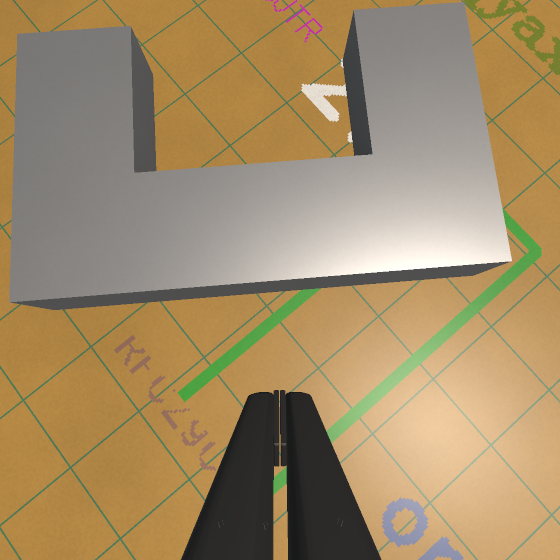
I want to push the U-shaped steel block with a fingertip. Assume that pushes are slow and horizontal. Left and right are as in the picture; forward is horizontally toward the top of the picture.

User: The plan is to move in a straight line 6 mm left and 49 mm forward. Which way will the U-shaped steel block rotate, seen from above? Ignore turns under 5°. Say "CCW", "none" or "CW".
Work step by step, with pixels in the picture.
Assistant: The push goes from (279, 401) to (258, 218).
In the picture, it goes mostly up.
The center of mass is at (256, 180). Projected to the push's height, it's at (257, 185).
The push's line passes through the center of mass.
Pushing up, through the center of mass, slides it with almost no turn.
Answer: none
